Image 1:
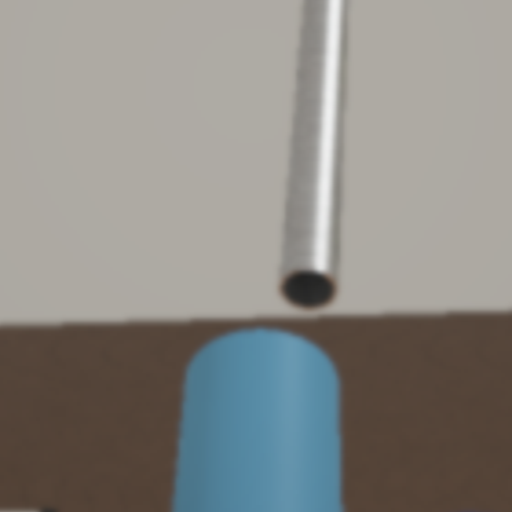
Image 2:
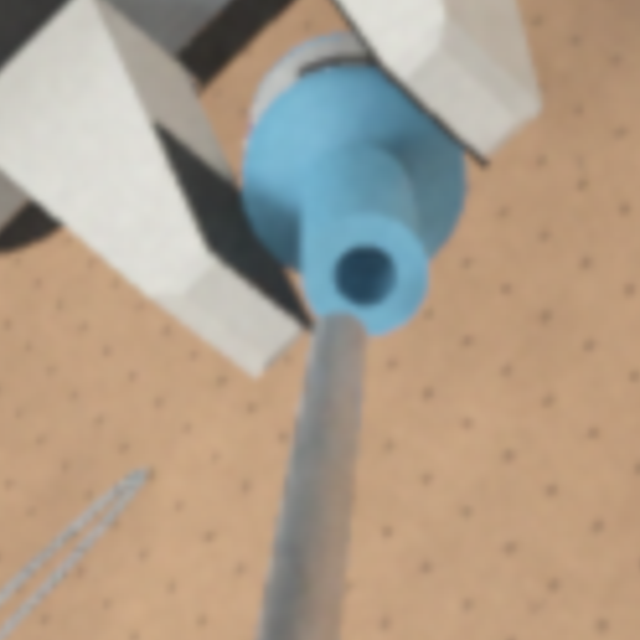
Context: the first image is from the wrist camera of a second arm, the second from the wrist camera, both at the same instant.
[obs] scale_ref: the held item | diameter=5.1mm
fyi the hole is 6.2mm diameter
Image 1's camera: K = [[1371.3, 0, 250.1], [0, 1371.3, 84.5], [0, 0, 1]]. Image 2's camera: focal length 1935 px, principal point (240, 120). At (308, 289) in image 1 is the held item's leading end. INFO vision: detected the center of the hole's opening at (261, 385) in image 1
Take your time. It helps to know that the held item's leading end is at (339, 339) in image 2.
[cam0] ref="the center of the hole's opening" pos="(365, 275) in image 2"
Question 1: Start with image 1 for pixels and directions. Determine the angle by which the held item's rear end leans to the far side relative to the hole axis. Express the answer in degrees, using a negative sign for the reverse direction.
-2
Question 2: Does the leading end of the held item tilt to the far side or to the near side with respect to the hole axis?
Far side
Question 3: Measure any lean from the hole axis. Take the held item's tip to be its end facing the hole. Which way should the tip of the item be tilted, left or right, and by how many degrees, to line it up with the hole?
Right, 3 degrees
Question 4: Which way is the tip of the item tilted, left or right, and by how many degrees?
Left, 3 degrees
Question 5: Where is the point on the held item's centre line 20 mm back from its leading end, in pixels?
(317, 143)
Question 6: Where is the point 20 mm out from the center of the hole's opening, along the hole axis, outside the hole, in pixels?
(267, 222)
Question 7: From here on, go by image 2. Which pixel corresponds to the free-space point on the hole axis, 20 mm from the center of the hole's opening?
(372, 341)
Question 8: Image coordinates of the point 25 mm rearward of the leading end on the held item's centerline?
(325, 439)
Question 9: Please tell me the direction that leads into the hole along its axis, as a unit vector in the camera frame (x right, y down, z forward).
[0.03, -0.20, 0.98]
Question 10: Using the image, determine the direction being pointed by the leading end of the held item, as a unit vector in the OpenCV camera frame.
[0.09, -0.20, 0.98]
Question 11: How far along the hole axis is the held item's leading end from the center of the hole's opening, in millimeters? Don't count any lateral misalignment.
11.2 mm
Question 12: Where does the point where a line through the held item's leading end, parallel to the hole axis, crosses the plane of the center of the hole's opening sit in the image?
(337, 302)
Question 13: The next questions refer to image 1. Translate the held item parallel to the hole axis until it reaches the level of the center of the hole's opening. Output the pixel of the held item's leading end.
(308, 386)
